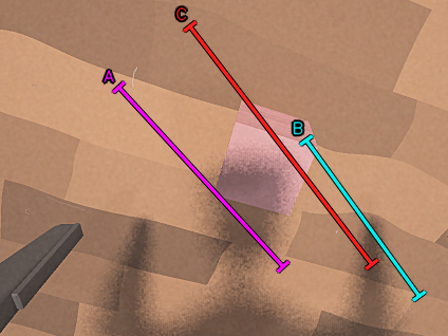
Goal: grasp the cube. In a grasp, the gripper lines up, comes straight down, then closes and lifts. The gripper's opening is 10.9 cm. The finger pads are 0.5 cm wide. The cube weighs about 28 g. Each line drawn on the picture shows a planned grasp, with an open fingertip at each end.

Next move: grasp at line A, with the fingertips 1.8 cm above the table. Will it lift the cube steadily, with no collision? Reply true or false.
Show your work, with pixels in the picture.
Open fingertips: (118, 87) and (283, 266)
Way in: clear.
Between the pads: nothing. They close 0.3 cm to the side of it.
Answer: false
